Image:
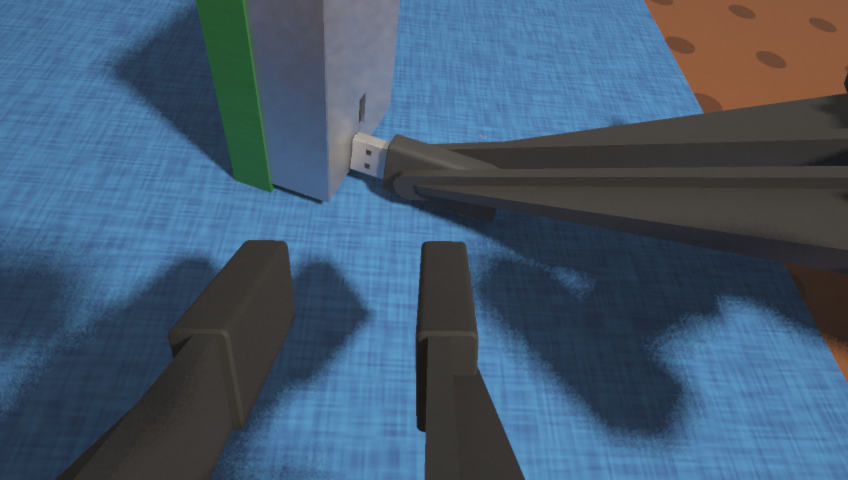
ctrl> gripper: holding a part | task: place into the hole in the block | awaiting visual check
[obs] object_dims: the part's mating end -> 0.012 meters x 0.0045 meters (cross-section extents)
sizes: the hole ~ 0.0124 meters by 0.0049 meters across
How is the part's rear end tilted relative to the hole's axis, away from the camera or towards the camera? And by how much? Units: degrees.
0°
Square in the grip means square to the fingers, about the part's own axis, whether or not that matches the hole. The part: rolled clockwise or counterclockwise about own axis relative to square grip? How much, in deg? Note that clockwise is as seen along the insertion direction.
Clockwise, 7°
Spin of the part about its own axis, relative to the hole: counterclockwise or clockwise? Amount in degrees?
Clockwise, 7°
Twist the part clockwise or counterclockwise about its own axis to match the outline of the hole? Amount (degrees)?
Counterclockwise, 7°
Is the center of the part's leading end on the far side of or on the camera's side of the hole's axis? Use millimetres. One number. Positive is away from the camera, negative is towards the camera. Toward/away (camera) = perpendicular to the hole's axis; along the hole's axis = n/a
1.1
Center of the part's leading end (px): (354,150)
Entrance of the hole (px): (362,112)
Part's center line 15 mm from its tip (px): (397,164)
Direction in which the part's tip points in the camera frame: [-0.94, -0.32, 0.10]
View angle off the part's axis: 74°
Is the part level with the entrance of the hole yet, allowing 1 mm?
Yes
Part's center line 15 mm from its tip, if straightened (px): (397,164)
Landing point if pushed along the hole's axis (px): (352,149)
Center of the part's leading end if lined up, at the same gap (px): (364,112)
